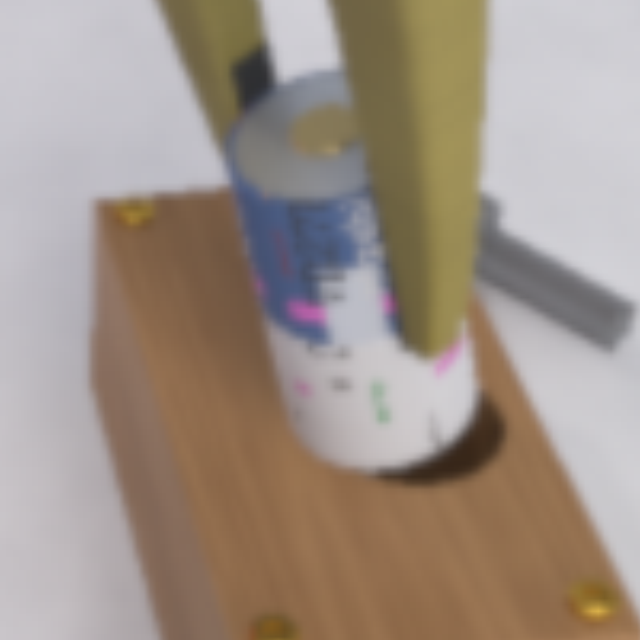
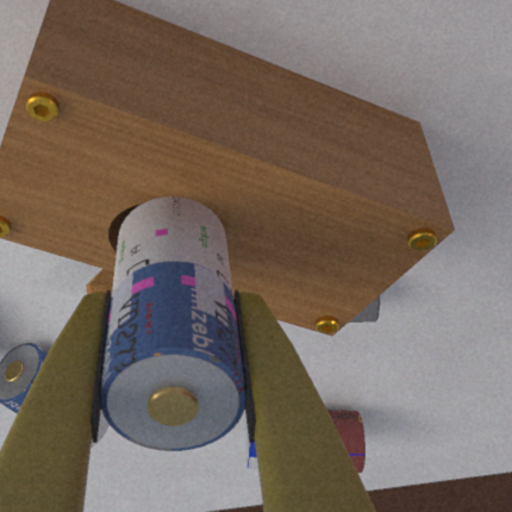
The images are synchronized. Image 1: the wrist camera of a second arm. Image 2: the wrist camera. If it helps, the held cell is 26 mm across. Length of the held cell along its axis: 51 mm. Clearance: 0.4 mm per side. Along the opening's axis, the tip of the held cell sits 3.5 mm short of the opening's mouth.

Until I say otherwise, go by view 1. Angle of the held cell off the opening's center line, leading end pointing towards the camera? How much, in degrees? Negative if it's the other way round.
-9
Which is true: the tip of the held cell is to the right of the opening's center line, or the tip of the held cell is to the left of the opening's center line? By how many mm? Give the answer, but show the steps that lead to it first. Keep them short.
Leading end at [381, 400], opening at [408, 422]
Gap along the axis ≈ 3.5 mm
Pushed straight in, it lands at [378, 419]
Its miss has a component of 30.1 px to the left
Scale that way ≈ 7.21 px/mm
Offset = 30.1 / 7.21 = 4.2 mm
=> 4.2 mm left
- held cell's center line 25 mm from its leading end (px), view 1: [355, 276]
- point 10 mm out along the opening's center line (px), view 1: [417, 368]
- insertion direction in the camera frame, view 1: [0.05, 0.72, 0.69]
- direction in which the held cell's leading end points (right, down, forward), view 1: [0.31, 0.63, 0.72]
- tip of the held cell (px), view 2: [172, 241]
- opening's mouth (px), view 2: [161, 238]
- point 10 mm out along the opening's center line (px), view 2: [159, 270]
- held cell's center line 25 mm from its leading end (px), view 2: [172, 310]
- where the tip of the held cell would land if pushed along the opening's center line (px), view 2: [172, 230]
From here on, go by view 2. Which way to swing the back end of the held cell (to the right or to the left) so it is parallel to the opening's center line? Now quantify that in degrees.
2° left
